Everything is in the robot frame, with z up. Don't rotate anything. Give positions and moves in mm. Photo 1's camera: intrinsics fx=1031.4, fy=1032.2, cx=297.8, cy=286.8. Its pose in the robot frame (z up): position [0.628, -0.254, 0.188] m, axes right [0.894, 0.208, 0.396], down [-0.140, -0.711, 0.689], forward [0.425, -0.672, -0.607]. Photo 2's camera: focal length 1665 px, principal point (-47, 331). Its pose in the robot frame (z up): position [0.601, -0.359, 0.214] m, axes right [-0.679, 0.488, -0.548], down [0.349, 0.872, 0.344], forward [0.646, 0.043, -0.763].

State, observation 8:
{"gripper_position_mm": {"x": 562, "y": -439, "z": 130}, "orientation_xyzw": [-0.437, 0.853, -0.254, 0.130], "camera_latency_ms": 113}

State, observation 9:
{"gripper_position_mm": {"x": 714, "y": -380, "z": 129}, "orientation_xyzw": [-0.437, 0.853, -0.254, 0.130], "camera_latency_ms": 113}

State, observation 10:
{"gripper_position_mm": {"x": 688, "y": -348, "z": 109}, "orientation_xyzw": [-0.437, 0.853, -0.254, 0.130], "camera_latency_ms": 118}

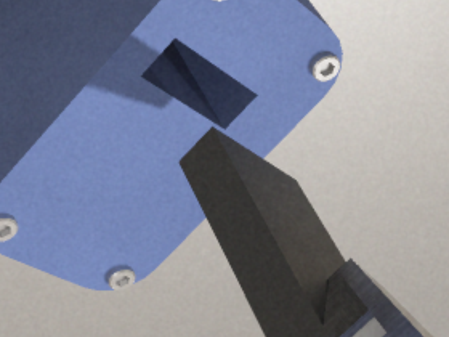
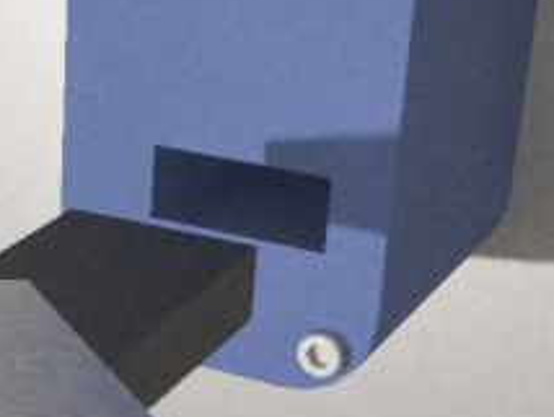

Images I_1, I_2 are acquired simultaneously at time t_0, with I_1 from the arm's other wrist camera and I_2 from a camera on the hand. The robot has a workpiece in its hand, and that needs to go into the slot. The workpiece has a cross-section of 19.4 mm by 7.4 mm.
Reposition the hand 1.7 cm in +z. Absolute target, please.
{"x": 688, "y": -348, "z": 126}
